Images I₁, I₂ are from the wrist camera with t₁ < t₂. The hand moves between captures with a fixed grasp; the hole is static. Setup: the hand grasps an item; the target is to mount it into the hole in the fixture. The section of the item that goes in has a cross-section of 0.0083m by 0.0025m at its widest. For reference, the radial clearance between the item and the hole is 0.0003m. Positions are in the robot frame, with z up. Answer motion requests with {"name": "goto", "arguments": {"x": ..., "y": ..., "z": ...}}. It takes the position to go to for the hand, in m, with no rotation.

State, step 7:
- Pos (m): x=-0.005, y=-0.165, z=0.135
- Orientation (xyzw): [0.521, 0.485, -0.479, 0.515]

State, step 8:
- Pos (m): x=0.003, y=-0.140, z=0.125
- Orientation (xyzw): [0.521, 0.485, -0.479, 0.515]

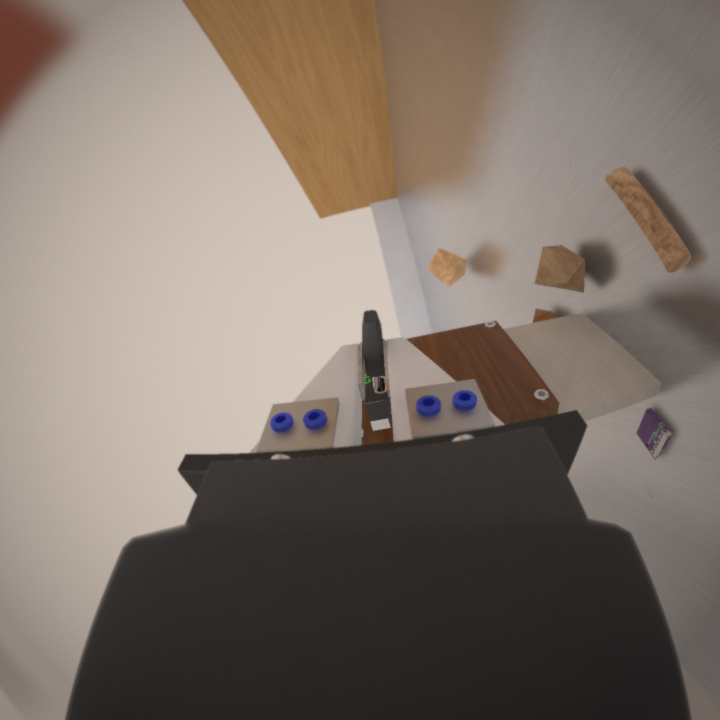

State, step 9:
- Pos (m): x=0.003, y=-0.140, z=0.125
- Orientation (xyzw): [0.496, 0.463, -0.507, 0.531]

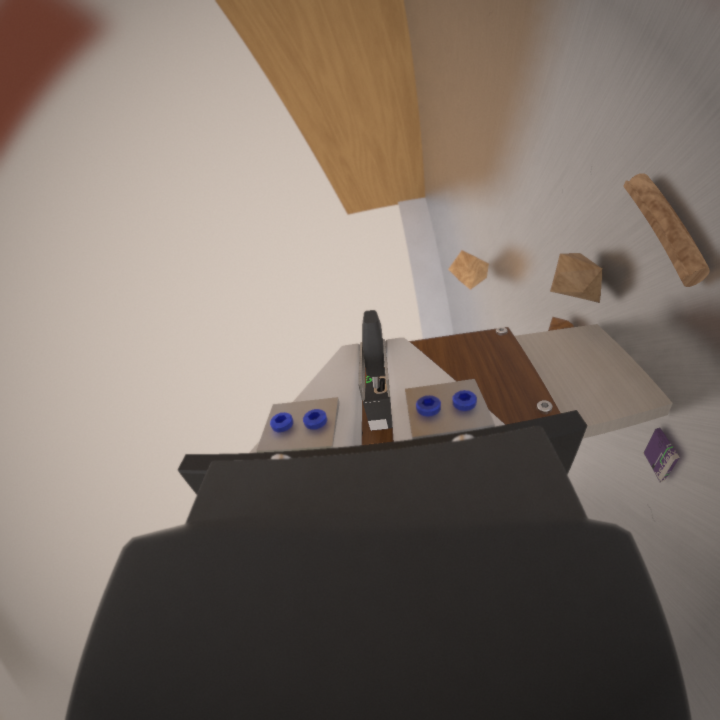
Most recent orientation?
[0.496, 0.463, -0.507, 0.531]

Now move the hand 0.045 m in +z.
{"name": "goto", "arguments": {"x": 0.003, "y": -0.140, "z": 0.170}}

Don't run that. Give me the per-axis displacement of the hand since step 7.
x=0.008, y=0.025, z=-0.010
